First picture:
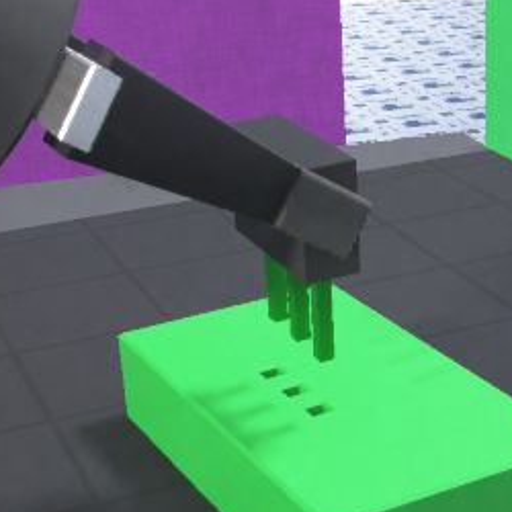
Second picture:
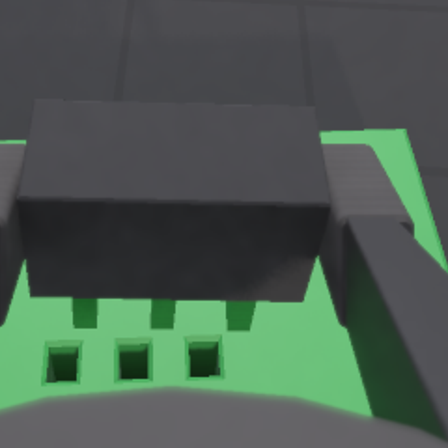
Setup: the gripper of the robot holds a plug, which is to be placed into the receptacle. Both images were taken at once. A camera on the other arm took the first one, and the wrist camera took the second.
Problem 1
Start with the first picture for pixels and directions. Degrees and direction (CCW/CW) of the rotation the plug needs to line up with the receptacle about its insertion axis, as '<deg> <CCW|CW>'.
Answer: 1.8 CCW

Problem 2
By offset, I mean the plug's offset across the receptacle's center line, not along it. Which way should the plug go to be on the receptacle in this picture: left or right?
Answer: left

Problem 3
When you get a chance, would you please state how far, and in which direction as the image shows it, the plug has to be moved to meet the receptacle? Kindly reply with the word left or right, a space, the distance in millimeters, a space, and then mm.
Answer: left 2.2 mm

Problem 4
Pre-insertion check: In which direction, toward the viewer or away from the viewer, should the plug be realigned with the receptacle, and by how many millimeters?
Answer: Away from the viewer, 4.4 mm

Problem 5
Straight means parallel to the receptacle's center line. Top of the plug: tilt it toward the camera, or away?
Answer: Away
